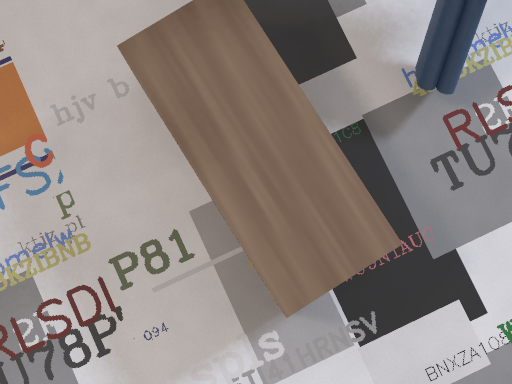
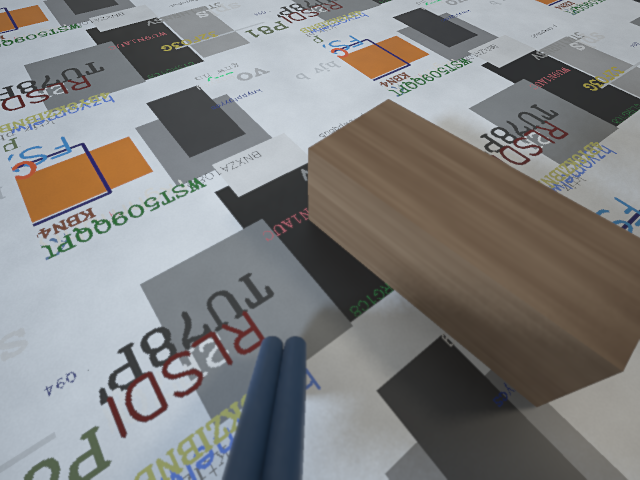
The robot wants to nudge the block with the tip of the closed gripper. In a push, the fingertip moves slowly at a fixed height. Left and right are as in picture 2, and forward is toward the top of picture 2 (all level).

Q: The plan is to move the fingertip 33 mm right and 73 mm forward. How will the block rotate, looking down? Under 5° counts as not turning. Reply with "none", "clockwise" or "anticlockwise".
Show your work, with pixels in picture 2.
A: The push goes from (284, 365) to (364, 208).
In picture 2, it goes mostly up.
The center of mass is at (453, 234). Projected to the push's height, it's at (444, 253).
The push's line passes left of the center of mass.
Pushing up, left of the center of mass, turns it clockwise.
Answer: clockwise

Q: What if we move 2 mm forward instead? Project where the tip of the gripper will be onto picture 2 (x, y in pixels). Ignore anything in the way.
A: (284, 361)

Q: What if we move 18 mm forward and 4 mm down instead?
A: (287, 321)
